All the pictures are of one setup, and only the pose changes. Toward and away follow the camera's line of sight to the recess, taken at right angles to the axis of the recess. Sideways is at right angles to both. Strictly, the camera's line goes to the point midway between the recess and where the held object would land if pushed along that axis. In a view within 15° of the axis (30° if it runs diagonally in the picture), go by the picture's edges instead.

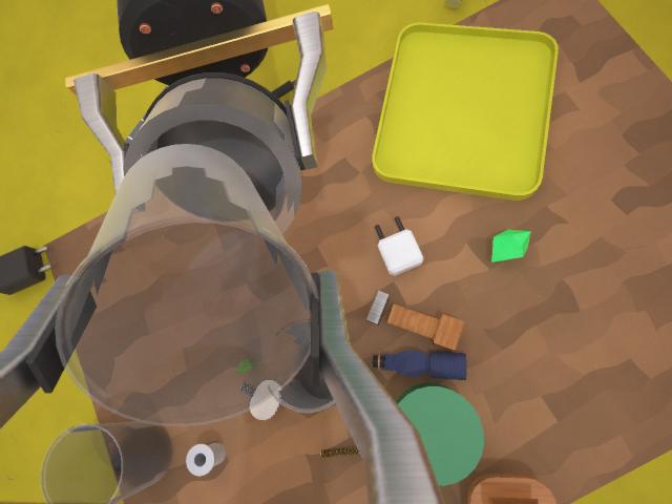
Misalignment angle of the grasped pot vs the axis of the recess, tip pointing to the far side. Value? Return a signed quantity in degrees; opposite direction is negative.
12

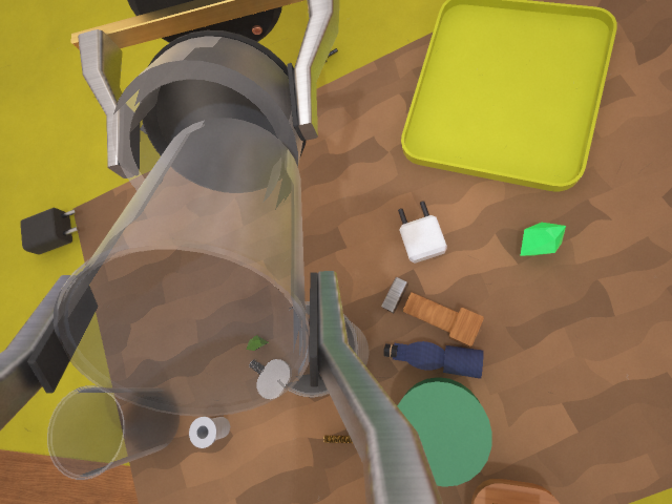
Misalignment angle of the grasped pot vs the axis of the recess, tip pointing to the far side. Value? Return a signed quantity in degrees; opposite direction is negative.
2

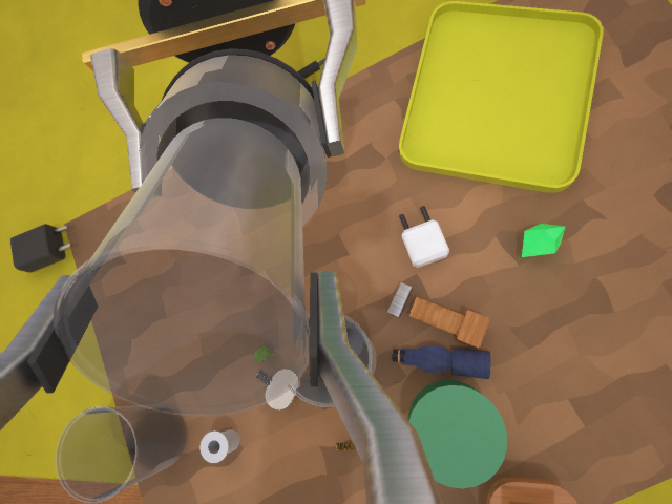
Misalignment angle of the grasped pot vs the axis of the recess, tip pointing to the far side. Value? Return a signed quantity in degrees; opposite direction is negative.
0
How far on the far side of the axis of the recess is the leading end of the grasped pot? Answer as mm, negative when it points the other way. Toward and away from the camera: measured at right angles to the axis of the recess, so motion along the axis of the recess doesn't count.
0.0

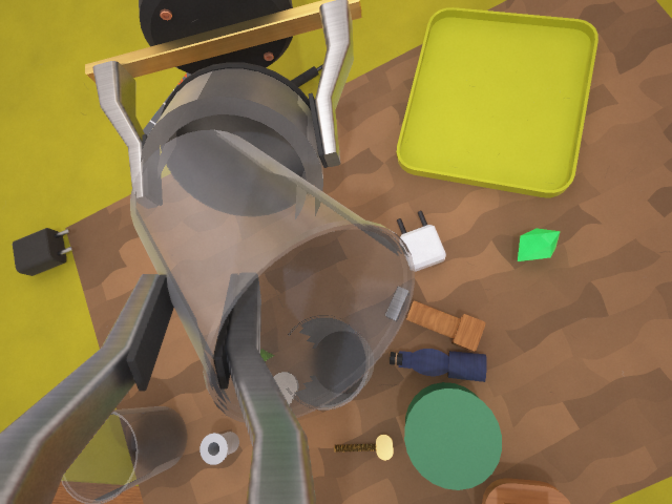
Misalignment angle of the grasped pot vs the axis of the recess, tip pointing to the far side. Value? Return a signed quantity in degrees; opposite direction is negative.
15
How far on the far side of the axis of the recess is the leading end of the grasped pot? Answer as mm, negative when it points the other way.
-1.4

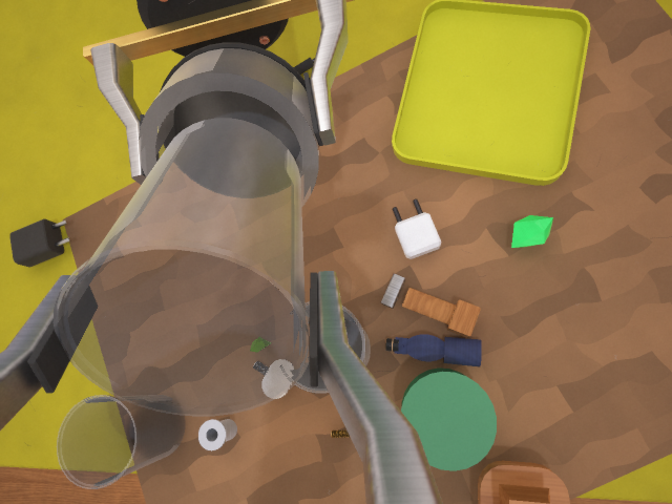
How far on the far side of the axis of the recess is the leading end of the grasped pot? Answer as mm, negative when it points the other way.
-1.1

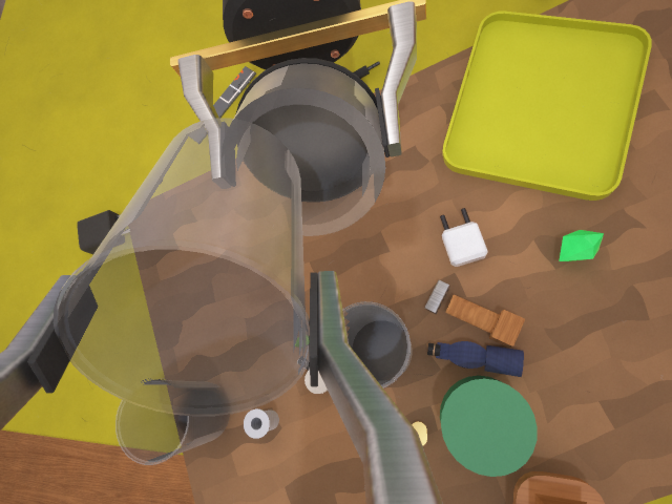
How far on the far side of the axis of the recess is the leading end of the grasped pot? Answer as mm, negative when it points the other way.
-0.8

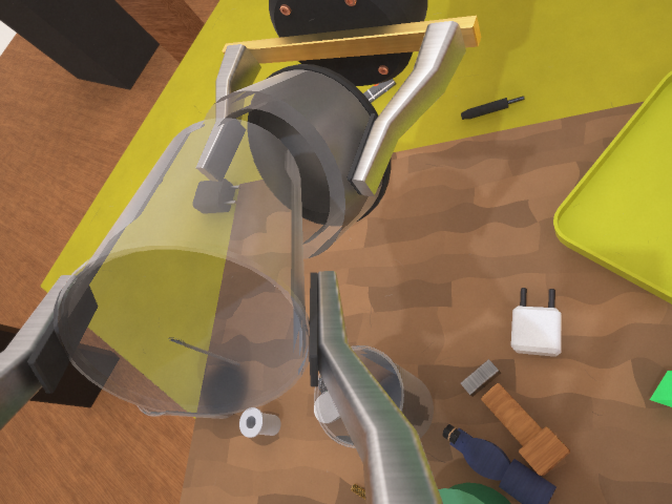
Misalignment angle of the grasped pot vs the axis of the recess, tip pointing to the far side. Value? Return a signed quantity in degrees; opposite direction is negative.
26
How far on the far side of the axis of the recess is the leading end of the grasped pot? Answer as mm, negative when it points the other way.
1.7

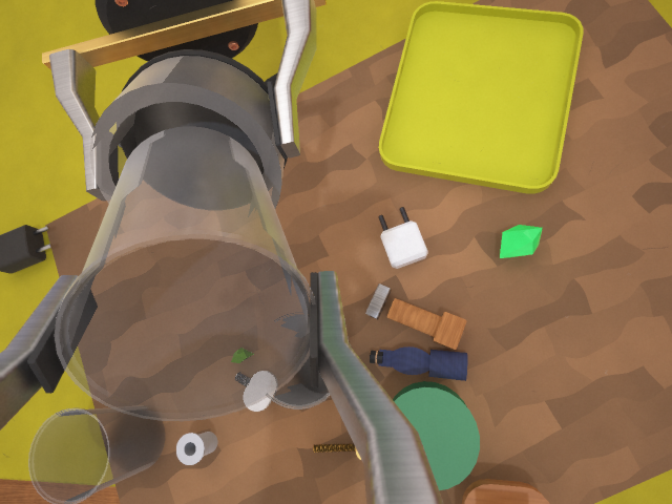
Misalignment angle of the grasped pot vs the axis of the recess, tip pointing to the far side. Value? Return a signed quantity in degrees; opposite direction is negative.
8
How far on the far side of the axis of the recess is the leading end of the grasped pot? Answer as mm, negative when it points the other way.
1.1
